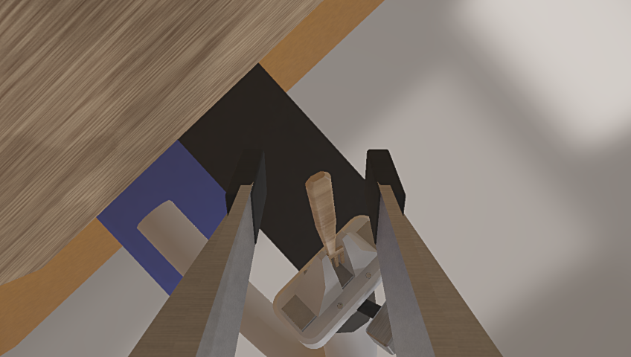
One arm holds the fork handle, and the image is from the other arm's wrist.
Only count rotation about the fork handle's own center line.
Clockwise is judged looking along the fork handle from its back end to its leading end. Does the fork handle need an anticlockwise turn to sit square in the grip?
No
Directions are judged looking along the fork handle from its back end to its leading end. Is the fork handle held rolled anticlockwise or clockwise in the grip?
Anticlockwise
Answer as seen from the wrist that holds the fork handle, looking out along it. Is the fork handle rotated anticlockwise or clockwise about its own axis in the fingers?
Anticlockwise
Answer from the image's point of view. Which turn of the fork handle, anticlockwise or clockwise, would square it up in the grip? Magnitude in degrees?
Anticlockwise, 16°
